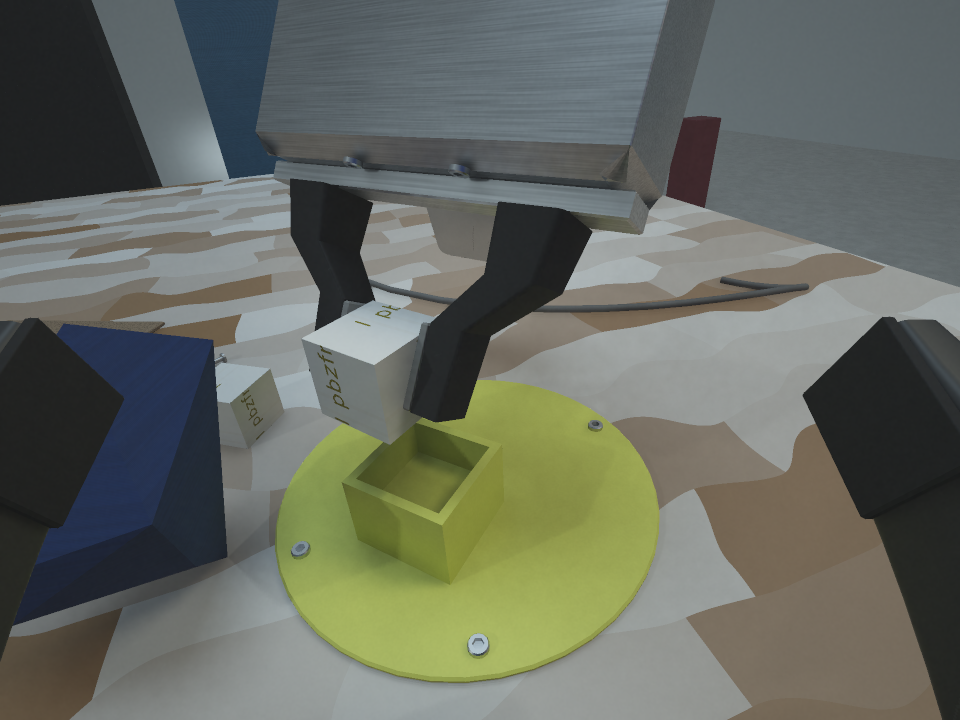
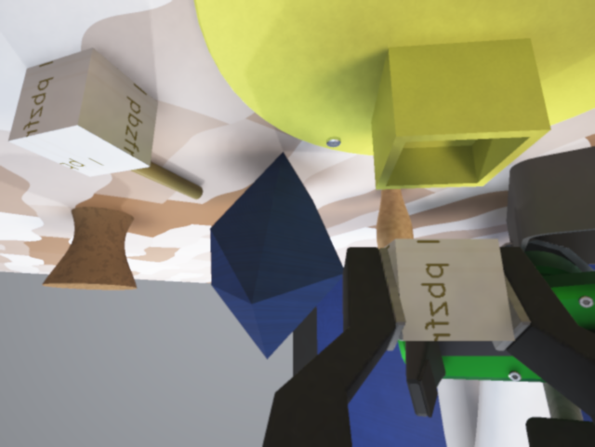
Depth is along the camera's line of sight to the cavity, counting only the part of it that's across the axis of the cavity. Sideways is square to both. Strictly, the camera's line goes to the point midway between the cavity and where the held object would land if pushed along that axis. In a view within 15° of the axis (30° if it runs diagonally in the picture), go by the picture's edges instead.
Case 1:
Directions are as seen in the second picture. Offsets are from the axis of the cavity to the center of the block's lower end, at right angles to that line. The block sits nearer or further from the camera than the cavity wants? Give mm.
Further, 1.8 mm.

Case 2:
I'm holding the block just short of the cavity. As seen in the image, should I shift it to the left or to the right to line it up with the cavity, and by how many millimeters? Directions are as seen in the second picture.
To the right, 7.5 mm

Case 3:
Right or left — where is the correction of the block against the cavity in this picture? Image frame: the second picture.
Right
